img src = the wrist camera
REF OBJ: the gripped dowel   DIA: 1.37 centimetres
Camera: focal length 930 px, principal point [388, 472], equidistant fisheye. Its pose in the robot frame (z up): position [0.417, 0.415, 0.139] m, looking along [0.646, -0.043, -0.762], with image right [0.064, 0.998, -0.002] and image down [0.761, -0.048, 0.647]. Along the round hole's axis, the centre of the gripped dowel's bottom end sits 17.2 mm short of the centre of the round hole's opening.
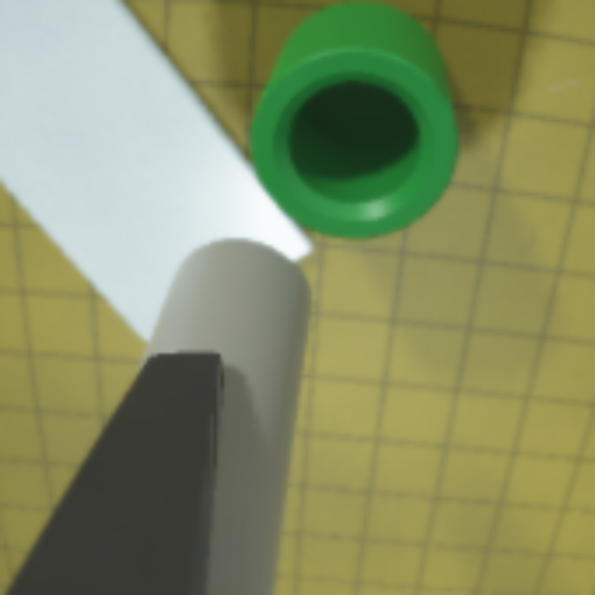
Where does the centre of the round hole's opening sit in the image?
[353, 148]

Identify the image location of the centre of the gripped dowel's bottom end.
[240, 300]

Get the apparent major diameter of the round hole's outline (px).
135

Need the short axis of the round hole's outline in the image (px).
123

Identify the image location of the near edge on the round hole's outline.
[368, 86]

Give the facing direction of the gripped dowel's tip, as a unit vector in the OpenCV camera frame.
[0.01, -0.68, 0.73]

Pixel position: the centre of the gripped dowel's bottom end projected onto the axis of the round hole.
[347, 214]

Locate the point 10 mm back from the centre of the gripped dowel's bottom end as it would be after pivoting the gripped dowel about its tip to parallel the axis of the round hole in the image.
[225, 358]

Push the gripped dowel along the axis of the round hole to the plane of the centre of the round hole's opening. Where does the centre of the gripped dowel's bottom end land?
[261, 224]

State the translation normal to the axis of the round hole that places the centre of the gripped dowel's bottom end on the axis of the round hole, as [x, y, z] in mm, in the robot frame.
[-8.1, 10.9, 0.0]

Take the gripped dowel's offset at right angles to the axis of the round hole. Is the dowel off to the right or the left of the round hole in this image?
The left

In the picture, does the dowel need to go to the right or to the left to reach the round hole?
It needs to go to the right.

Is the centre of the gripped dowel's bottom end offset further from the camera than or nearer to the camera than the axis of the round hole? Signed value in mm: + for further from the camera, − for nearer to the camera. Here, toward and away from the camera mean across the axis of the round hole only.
10.9

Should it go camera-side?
Yes.

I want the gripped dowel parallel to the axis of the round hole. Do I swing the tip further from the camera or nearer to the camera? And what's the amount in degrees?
2.6 deg further

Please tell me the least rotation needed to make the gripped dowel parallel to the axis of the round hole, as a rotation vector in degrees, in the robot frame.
[-1, -3, 0]

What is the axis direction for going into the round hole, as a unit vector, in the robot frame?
[0.00, 0.00, -1.00]

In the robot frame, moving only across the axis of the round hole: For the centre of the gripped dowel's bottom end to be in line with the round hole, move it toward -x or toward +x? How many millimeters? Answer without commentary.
8.1 mm -x

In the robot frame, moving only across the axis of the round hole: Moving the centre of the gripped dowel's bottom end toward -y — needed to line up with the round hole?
no

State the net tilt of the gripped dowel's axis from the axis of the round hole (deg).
2.6
